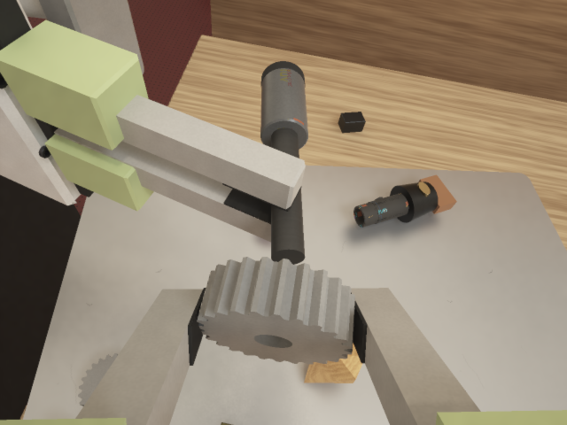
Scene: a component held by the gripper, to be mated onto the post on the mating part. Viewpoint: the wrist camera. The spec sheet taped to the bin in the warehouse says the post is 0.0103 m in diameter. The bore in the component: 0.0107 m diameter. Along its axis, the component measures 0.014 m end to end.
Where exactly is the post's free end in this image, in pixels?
[288, 257]

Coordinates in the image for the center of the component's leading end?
[281, 292]

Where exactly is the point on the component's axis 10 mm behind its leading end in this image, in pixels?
[275, 326]

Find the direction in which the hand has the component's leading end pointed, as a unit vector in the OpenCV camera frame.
[0.15, -0.81, 0.56]

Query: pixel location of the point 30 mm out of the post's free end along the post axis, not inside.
[291, 360]

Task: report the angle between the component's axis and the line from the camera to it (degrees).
67.4°

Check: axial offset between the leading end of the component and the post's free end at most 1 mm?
No

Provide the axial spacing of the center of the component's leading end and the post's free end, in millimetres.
10.4 mm

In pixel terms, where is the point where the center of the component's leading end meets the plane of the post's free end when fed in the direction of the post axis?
[280, 260]

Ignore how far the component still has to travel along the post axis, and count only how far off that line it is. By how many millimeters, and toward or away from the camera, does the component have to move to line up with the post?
1.8 mm toward the camera.

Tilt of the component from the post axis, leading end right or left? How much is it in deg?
Right, 9.9°

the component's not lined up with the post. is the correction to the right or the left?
to the right

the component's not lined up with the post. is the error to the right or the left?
to the left

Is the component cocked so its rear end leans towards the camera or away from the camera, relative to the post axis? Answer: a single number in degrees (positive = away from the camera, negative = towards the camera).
-0.5
